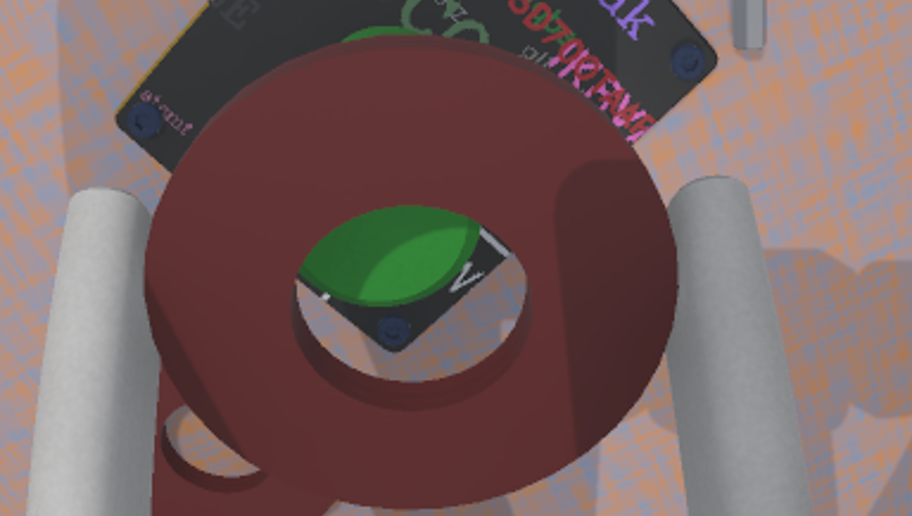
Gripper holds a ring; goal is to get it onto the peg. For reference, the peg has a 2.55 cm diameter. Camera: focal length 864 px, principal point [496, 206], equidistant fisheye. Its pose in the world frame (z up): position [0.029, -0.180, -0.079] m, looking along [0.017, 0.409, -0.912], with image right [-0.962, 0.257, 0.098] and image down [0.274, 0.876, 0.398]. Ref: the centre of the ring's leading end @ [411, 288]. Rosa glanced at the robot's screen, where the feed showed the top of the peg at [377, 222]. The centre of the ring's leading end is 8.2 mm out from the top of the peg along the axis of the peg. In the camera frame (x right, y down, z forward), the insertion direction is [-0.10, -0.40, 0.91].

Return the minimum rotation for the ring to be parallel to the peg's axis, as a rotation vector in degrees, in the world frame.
[2, -1, 0]
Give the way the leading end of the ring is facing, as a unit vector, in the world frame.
[-0.01, -0.03, -1.00]
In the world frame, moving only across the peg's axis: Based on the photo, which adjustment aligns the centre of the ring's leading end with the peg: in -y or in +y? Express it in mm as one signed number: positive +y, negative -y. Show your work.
Move right ≈ -4.1 mm, along [-0.95, 0.32, 0.00]
Move away from the camera ≈ -4.5 mm, along [0.32, 0.95, 0.00]
y: -4.1 × 0.32 + -4.5 × 0.95 = -5.6 mm
=> -5.6
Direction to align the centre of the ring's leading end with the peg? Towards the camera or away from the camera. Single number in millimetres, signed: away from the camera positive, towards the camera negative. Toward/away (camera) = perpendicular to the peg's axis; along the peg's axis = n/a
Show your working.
Leading end at [411, 288], peg at [377, 222]
Gap along the axis ≈ 8.2 mm
Pushed straight on, it lands at [410, 256]
Its miss has a component of 33.4 px away from the camera
Scale that way ≈ 7.49 px/mm
Offset = 33.4 / 7.49 = 4.5 mm
=> -4.5
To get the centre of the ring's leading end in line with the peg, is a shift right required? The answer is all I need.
no
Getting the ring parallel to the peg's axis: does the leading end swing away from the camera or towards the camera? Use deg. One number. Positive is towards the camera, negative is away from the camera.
-2
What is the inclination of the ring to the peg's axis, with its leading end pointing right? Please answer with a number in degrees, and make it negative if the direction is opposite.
0
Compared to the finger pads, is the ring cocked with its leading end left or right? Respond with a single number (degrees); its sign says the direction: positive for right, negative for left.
0
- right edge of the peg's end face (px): [467, 224]
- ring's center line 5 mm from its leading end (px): [411, 312]
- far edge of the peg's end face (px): [376, 301]
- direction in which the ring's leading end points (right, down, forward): [-0.09, -0.43, 0.90]
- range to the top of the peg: 10.3 cm
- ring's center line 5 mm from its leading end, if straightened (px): [411, 311]
